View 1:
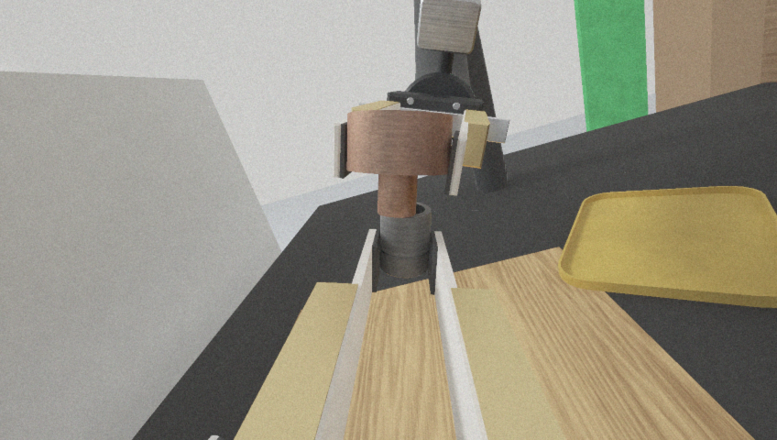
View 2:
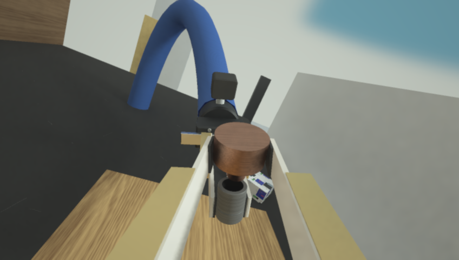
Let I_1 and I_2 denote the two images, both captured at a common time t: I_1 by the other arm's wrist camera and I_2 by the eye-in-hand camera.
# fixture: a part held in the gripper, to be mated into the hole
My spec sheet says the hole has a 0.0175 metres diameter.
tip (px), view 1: (396, 213)
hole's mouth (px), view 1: (406, 208)
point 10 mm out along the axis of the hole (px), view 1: (406, 187)
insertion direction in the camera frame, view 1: [-0.02, 0.94, 0.35]
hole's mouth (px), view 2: (232, 184)
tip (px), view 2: (235, 175)
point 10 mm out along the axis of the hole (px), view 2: (234, 173)
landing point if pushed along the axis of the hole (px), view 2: (235, 176)
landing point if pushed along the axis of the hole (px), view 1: (396, 216)
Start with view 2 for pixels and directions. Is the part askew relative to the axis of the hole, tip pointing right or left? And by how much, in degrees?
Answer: left, 1.4 deg
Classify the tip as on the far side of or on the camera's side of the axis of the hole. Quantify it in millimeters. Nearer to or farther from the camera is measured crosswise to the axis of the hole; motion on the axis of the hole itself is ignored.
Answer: far side, 12.2 mm
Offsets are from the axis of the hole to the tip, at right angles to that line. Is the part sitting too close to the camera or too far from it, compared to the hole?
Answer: Too far
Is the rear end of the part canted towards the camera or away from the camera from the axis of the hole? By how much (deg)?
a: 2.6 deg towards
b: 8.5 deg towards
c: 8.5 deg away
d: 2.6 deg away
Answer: b
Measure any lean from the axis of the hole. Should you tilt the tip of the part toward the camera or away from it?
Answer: toward
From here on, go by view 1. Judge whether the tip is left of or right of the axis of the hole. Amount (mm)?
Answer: left, 4.1 mm
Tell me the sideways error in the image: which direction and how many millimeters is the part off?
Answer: Left, 4.1 mm
